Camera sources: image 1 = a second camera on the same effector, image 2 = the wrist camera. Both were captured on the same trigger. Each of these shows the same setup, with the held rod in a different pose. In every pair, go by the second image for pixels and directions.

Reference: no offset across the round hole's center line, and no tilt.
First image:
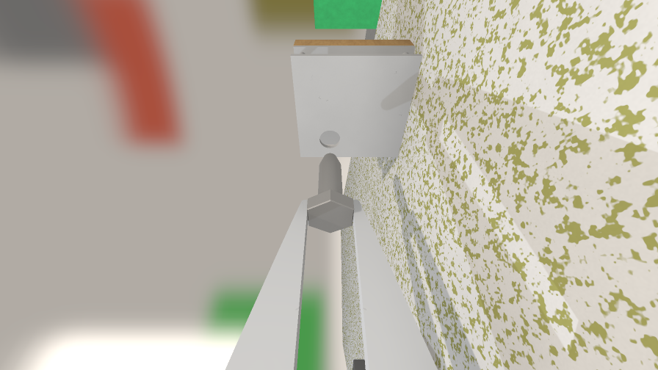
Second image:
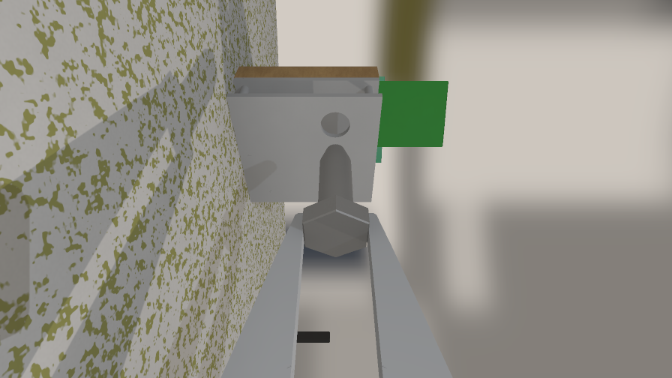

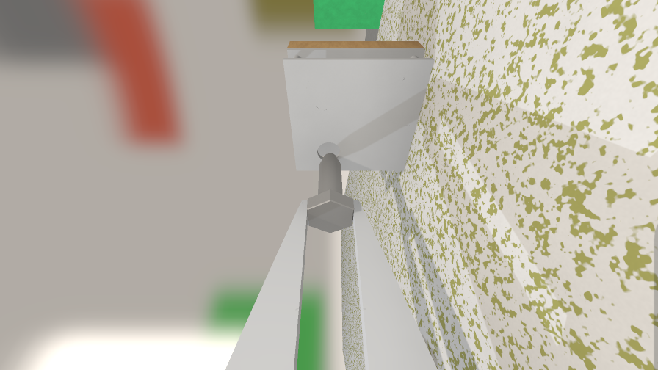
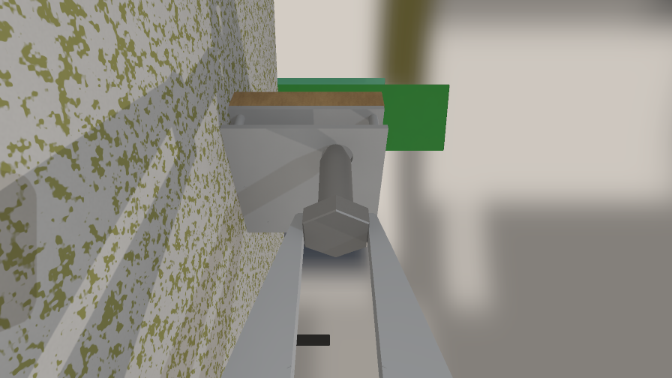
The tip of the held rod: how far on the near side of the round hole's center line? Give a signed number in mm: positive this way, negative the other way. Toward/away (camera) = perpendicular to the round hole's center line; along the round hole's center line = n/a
5

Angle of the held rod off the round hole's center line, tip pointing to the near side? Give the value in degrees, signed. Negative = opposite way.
0.0

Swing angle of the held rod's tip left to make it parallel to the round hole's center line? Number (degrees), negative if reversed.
0.0
